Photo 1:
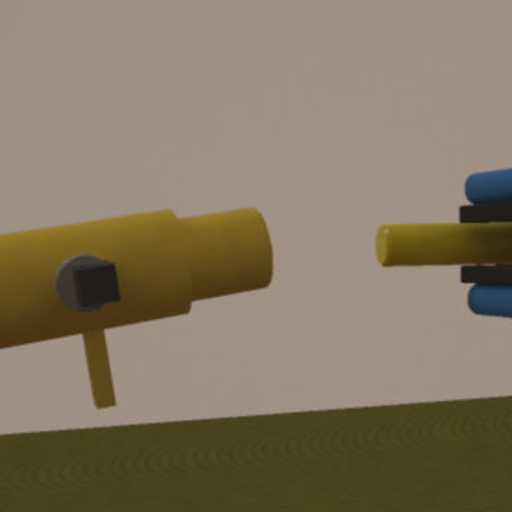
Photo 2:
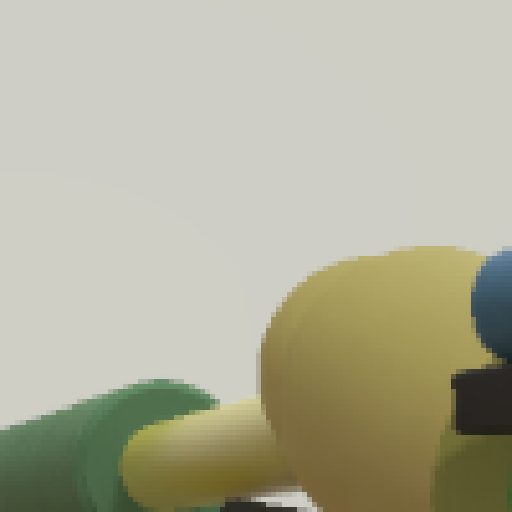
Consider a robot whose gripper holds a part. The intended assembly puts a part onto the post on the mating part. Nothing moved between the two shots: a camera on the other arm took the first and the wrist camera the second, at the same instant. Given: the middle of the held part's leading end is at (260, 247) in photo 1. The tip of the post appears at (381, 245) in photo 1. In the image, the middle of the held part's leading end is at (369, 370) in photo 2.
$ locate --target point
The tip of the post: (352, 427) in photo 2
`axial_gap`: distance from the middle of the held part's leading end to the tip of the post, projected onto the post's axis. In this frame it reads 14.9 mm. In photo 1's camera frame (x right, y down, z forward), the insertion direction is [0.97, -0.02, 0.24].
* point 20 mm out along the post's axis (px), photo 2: (455, 405)
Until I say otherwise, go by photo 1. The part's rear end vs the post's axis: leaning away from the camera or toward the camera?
toward
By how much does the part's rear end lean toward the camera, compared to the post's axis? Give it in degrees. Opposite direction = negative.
6
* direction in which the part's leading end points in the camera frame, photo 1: [0.93, -0.16, 0.34]
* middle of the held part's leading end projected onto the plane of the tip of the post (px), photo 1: (373, 245)
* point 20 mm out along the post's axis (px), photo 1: (224, 247)
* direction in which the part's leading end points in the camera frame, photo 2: [-0.14, -0.15, 0.98]
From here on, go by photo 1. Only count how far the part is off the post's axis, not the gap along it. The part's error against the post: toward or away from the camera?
Away
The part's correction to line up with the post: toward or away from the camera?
Toward
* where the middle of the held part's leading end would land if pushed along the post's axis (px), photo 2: (298, 389)
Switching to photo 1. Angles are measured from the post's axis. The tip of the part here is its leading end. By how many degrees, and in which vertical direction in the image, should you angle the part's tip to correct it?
8° down
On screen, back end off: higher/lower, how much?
Lower, 8°
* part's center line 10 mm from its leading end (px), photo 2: (423, 397)
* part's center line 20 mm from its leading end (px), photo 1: (102, 274)
